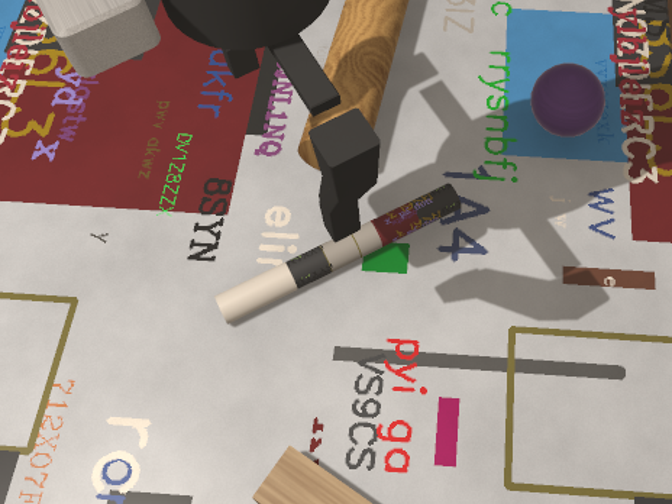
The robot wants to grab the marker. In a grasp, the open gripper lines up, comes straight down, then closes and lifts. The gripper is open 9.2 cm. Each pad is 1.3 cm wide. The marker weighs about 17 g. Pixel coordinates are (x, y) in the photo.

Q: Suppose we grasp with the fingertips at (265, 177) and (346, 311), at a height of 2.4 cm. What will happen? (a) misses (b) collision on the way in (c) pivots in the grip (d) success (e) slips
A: a
